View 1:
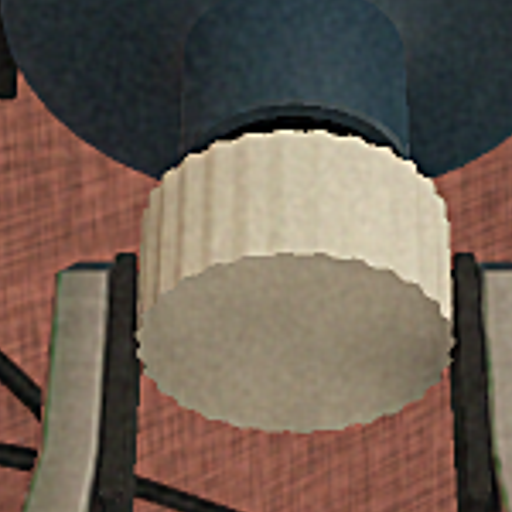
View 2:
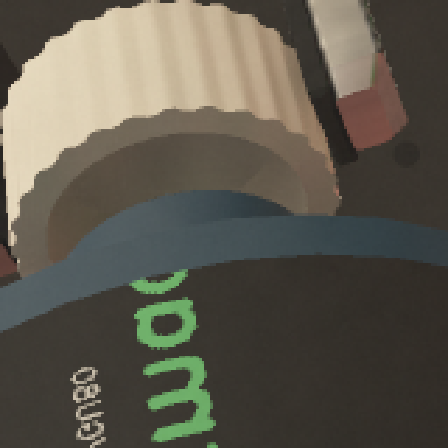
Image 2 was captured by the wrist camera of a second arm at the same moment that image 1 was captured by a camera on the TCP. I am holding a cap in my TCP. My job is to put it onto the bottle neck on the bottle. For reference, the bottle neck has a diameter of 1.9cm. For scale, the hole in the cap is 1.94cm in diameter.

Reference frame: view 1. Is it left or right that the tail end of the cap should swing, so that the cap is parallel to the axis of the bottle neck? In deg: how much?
0.0°
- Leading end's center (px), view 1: [295, 228]
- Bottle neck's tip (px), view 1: [294, 178]
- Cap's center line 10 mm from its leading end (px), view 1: [295, 331]
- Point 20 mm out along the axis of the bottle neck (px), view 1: [294, 383]
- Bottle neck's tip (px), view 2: [189, 278]
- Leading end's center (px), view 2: [178, 226]
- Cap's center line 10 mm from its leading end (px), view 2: [161, 131]
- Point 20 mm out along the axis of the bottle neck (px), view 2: [154, 89]
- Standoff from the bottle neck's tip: 5 mm
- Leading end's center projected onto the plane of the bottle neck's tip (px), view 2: [188, 279]
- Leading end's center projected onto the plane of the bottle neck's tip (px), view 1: [295, 178]
